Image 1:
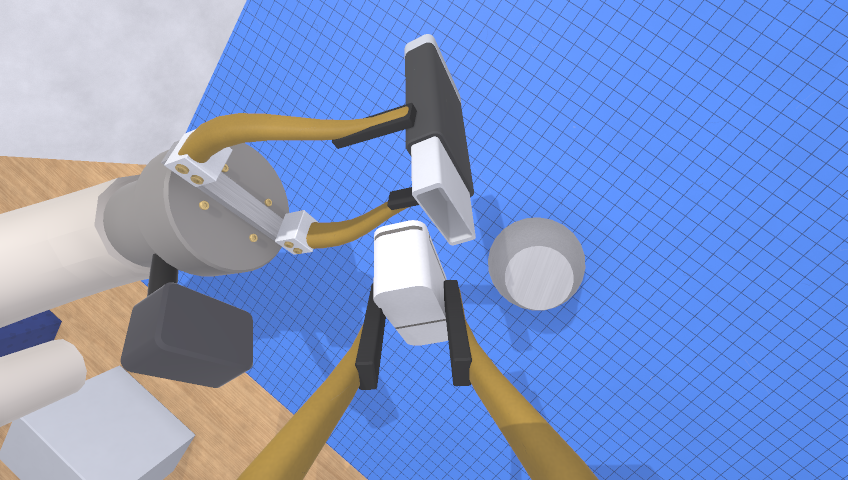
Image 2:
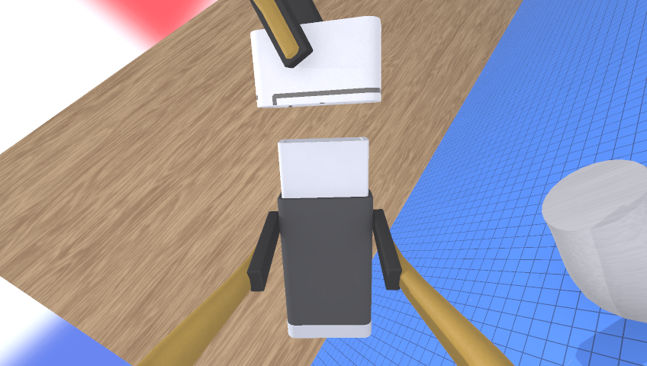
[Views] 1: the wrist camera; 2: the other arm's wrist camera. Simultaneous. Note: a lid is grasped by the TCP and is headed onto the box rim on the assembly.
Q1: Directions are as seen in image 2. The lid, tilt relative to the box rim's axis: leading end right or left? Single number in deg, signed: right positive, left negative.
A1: +0.6
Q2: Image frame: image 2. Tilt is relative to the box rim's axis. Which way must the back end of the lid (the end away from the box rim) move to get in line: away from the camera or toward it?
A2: Toward it
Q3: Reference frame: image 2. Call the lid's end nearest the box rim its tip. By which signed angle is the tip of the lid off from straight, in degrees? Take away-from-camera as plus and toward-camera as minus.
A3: -2.9°
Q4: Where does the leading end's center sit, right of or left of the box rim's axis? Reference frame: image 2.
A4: Left
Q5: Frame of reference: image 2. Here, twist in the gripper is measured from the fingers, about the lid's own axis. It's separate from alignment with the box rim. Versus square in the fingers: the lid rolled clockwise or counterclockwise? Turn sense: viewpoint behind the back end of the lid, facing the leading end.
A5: Counterclockwise
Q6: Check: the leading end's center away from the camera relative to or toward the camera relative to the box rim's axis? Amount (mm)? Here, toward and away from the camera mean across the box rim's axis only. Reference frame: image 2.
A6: Toward, 14 mm
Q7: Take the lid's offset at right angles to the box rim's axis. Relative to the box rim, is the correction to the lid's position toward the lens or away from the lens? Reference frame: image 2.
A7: Away from the lens
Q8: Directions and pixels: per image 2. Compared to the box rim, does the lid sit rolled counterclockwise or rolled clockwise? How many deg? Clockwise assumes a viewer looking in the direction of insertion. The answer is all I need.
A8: Clockwise, 11.8°
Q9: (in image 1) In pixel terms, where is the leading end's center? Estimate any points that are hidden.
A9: [413, 258]
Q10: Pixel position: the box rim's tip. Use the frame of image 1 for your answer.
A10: [446, 217]
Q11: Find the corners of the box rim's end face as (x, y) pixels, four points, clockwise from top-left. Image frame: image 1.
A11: [410, 192], [440, 181], [476, 238], [450, 246]
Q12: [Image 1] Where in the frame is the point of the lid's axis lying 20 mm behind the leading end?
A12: [417, 307]
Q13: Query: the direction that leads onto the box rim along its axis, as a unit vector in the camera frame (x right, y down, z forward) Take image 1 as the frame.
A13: [-0.03, -0.82, 0.57]
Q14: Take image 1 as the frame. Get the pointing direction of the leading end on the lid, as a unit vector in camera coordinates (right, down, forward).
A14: [-0.07, -0.80, 0.60]
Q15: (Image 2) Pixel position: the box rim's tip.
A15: [323, 139]
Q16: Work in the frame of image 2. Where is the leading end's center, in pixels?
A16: [319, 104]
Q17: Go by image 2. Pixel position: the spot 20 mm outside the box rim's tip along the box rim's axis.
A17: [321, 90]
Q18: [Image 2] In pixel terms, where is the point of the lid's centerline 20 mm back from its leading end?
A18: [316, 45]
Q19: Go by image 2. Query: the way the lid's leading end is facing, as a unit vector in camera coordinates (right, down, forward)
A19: [0.04, 0.97, 0.23]
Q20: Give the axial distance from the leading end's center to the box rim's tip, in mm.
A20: 15 mm
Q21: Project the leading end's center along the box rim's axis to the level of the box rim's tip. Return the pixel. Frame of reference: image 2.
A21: [320, 144]
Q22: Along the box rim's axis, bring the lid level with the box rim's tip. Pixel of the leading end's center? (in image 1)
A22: [413, 227]
